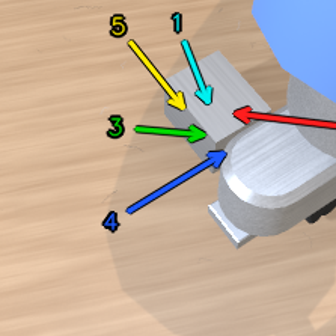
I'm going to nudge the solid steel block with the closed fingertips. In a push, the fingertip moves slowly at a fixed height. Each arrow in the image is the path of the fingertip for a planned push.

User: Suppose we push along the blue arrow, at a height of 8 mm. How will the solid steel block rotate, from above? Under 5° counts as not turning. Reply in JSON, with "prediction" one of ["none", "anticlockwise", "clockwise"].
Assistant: {"prediction": "anticlockwise"}
